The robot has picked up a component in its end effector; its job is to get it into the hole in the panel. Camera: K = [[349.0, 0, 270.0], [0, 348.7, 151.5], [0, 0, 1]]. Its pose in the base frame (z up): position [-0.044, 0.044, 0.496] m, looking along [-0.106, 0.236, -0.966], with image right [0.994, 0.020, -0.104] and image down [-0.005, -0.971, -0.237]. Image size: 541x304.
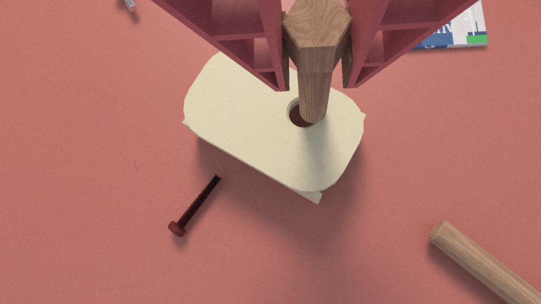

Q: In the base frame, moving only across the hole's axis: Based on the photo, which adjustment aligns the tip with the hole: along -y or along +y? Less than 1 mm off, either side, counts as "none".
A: none

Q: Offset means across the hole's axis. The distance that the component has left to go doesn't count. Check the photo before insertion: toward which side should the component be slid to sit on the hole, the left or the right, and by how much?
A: The left, 4.4 mm

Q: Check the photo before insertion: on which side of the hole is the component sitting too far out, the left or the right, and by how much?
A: The right, 4.4 mm

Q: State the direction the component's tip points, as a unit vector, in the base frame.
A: [0.00, 0.00, -1.00]

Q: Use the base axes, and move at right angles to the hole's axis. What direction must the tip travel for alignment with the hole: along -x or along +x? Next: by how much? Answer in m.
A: -x, 0.0044 m

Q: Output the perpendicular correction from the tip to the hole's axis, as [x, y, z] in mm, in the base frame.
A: [-4.4, -0.1, 0.0]

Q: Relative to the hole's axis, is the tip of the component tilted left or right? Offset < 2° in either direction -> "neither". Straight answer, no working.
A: neither
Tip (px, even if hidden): (313, 111)
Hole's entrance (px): (303, 112)
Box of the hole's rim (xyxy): [288, 98, 318, 126]
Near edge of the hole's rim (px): (303, 126)
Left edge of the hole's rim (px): (288, 112)
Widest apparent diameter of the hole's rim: 30 px
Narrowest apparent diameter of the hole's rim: 28 px
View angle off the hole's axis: 20°
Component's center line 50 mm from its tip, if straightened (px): (315, 56)
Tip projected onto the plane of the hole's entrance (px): (313, 112)
